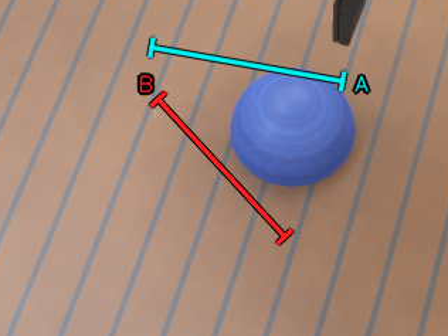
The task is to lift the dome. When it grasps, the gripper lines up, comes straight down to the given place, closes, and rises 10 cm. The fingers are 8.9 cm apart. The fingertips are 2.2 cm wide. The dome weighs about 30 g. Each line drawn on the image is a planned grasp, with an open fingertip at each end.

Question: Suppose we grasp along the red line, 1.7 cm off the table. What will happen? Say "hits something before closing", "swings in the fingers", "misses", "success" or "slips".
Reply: misses
